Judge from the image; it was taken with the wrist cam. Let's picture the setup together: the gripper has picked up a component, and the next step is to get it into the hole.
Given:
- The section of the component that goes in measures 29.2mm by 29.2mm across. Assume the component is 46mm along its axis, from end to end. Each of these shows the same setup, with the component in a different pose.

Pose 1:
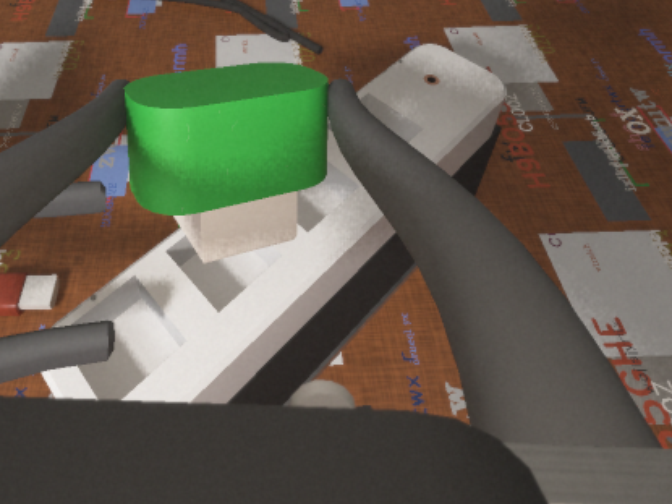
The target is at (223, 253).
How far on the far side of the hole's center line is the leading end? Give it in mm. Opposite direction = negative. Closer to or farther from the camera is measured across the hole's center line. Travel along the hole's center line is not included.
-13
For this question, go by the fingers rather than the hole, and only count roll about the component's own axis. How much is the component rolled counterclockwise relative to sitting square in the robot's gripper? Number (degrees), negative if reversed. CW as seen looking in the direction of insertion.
26.8
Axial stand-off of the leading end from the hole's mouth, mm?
36 mm

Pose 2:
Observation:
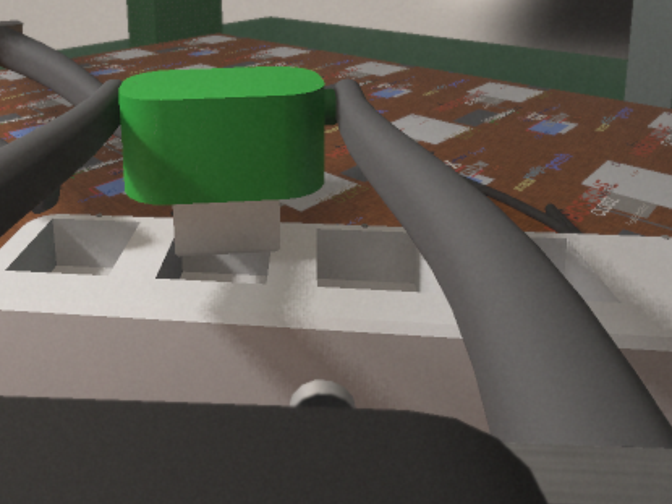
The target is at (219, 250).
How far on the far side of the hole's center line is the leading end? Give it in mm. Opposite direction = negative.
6
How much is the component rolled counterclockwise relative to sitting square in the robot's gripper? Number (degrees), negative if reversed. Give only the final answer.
6.4
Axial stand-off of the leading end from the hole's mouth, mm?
3 mm

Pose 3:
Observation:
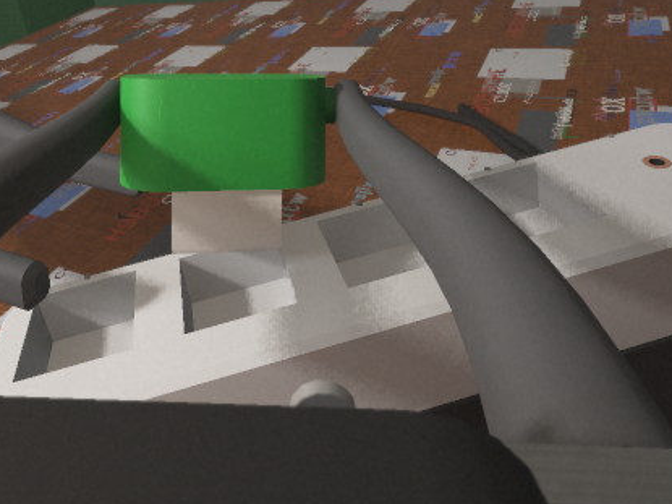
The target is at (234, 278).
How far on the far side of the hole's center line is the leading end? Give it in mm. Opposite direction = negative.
8
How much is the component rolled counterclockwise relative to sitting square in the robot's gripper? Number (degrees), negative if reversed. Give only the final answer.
10.2
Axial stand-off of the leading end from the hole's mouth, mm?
9 mm

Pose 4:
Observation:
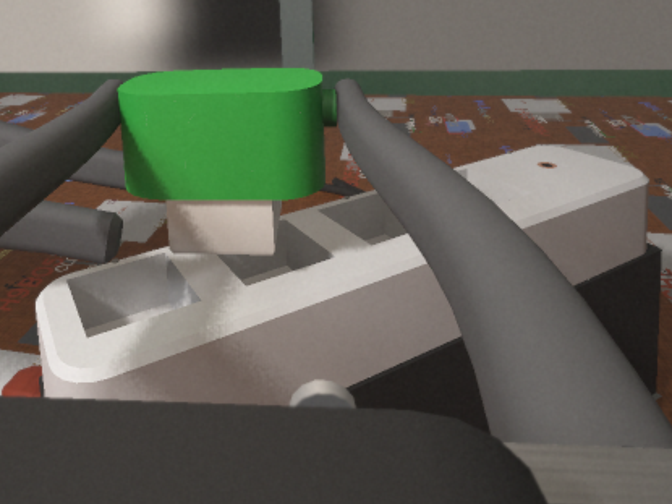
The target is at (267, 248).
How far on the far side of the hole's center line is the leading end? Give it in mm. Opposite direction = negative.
-5
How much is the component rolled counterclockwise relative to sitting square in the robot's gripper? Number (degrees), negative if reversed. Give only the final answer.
-4.6
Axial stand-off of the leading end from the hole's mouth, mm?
9 mm

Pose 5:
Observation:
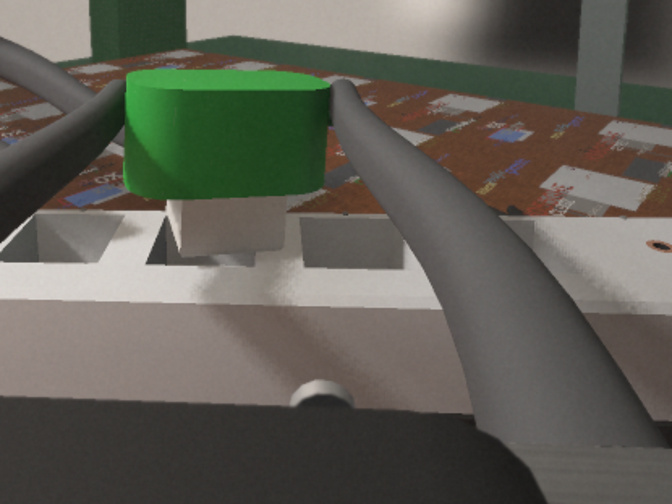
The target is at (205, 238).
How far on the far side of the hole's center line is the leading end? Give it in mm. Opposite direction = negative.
-1
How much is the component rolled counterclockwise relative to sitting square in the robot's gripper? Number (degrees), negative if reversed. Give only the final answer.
17.9
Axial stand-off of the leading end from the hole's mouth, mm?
2 mm

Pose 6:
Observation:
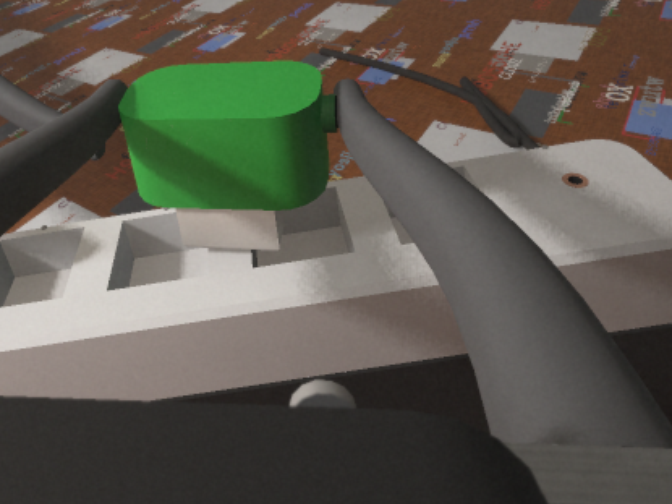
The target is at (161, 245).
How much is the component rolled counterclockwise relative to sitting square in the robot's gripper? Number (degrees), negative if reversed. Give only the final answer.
-8.5
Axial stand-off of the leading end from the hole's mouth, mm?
4 mm

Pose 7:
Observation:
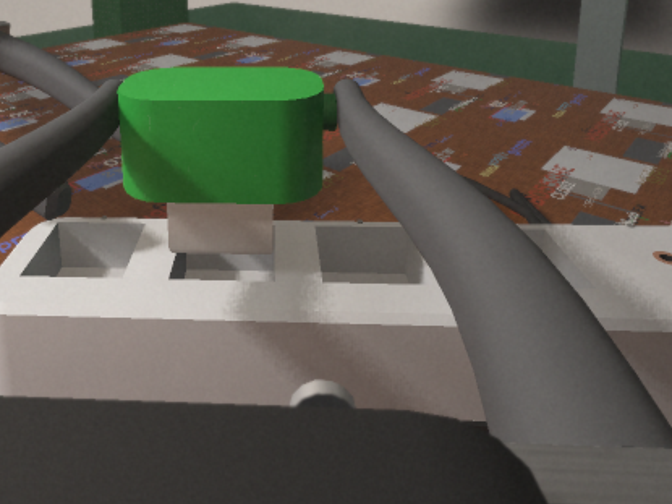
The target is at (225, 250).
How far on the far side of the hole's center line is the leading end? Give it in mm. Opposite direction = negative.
0
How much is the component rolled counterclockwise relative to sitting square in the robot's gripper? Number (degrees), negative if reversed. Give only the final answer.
0.0
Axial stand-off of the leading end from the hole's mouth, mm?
8 mm

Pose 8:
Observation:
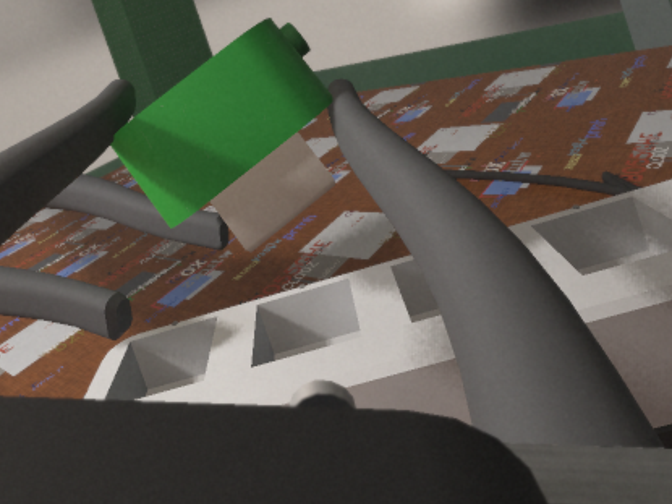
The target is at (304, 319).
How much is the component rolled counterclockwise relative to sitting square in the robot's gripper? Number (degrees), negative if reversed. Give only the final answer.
2.6
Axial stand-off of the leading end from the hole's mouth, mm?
31 mm
